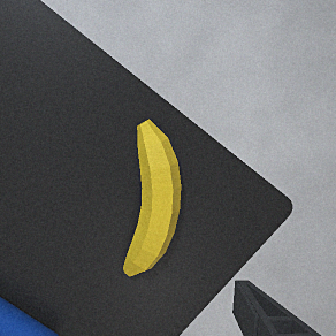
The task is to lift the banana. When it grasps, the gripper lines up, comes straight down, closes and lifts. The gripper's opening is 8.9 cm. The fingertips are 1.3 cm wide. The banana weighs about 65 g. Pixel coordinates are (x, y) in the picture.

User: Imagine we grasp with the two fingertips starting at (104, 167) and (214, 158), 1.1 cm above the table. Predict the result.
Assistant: It's held firmly, and lifts cleanly.
